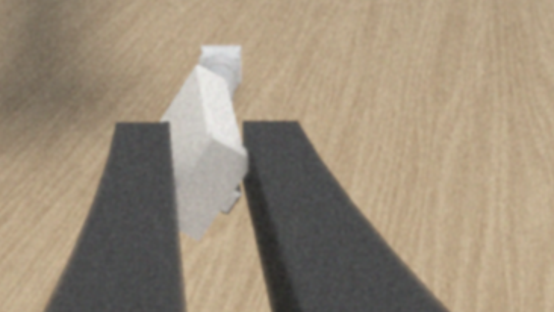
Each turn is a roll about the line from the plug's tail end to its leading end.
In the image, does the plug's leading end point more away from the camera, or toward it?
away

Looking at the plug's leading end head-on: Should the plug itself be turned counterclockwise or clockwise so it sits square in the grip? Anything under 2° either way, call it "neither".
clockwise
